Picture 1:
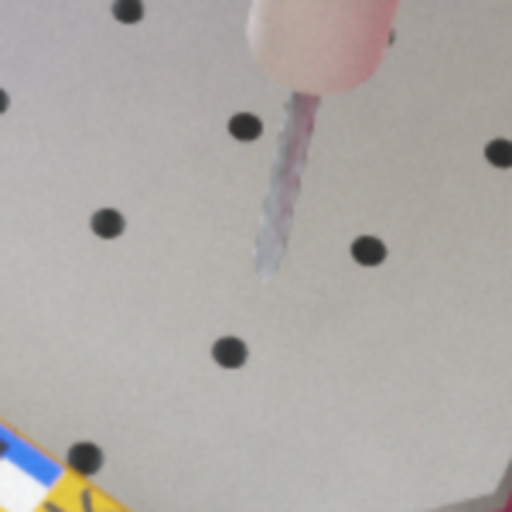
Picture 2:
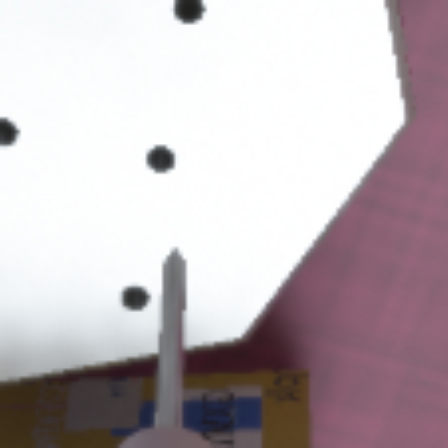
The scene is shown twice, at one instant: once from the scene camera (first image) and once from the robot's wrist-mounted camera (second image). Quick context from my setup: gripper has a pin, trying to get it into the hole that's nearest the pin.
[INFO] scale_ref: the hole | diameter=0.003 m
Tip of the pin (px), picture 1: (263, 280)
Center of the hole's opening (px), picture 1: (229, 352)
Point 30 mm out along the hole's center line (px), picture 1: (277, 163)
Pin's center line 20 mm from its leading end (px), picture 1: (291, 153)
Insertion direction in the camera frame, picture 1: [0.02, 0.48, 0.88]
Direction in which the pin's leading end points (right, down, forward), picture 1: [0.05, 0.45, 0.89]
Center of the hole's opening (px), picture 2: (161, 159)
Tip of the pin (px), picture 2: (175, 247)
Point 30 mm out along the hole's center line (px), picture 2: (150, 306)
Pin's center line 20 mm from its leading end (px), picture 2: (170, 365)
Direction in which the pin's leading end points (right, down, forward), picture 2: [0.03, -0.63, 0.77]
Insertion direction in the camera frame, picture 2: [0.04, -0.59, 0.80]
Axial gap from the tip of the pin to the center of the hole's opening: 16.3 mm
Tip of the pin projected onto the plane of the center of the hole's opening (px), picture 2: (179, 171)
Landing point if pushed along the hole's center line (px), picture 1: (238, 376)
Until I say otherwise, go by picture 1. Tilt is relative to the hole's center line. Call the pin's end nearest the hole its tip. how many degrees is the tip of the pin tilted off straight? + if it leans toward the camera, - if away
-2.8°
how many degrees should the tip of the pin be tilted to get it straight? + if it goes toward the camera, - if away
+2.8°
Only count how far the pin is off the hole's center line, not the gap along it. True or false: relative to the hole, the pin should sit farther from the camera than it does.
True
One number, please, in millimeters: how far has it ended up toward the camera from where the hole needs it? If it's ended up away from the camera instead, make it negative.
+1.9 mm
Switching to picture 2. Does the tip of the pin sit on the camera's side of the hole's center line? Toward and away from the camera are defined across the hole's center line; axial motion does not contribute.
No
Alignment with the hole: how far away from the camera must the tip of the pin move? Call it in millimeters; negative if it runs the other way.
-1.1
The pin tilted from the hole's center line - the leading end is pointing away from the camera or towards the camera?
Towards
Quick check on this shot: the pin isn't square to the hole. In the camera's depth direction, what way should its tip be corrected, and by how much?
Away from the camera, 2.9°
